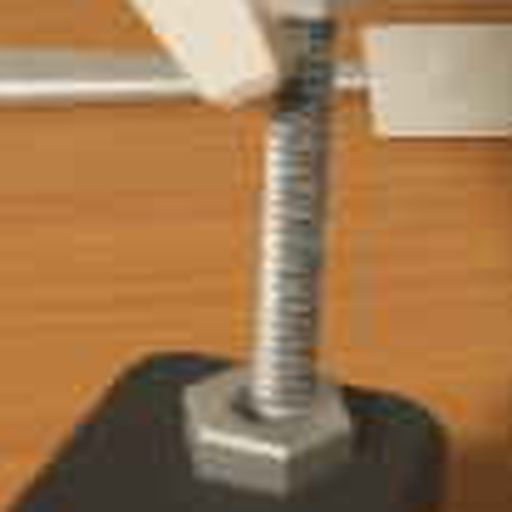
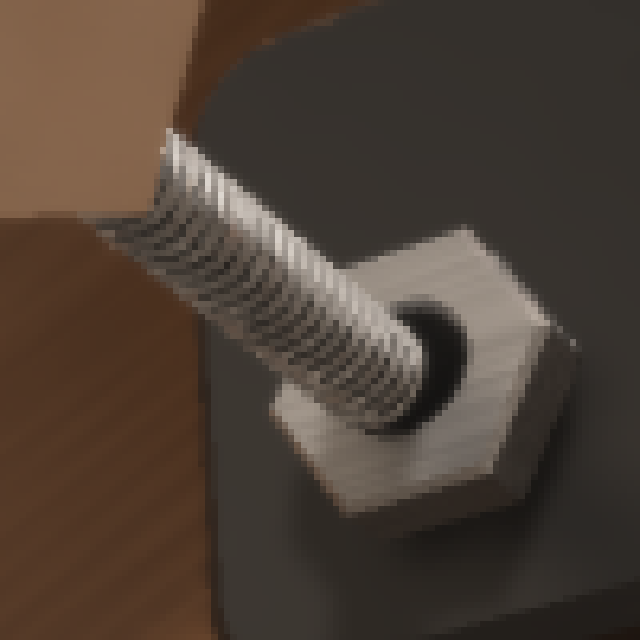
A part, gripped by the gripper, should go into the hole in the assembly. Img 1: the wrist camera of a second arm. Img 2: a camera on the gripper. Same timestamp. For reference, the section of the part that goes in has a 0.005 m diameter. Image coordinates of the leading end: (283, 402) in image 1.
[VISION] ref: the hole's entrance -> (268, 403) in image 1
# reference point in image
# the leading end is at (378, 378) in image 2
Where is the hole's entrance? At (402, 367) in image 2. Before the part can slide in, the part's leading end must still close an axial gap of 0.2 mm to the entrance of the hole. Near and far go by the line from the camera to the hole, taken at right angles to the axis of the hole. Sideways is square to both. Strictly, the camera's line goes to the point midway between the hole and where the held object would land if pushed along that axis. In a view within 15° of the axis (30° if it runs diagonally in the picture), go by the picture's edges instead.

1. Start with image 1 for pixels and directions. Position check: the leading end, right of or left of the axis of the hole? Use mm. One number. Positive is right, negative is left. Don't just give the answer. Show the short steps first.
Leading end at (283, 402), hole at (268, 403)
Gap along the axis ≈ 0.2 mm
Pushed straight in, it lands at (283, 404)
Its miss has a component of 14.9 px right
Scale that way ≈ 12.9 px/mm
Offset = 14.9 / 12.9 = 1.2 mm
=> +1.2
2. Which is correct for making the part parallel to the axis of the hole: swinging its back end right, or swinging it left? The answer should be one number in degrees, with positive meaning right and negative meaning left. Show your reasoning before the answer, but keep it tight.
Leading end at (283, 402)
30 mm back along its center line: (304, 39)
If it were straight, that would be at (304, 39)
The difference has a component of 0.0 px left
At about 13.88 px/mm, that's 0.0 / 13.88 = 0.0 mm
Its back end leans asin(0.0 / 30) = 0° that way
=> 0
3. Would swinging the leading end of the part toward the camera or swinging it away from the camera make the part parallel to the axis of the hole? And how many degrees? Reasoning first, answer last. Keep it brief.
If it were straight, the part would be seen about 59° from end-on
It's seen about 59° from end-on
Its back end leans 59 - 59 = 0°
=> 0°
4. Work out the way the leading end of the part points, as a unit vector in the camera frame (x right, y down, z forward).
[-0.06, 0.95, 0.30]
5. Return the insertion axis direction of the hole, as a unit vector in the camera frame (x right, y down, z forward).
[-0.06, 0.95, 0.30]
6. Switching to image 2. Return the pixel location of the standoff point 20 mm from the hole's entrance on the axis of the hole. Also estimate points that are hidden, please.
(157, 164)
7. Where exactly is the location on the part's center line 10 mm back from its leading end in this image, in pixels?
(262, 285)
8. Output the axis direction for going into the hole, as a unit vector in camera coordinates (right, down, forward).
[0.50, 0.31, 0.81]
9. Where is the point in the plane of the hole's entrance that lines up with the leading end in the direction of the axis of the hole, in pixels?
(379, 380)
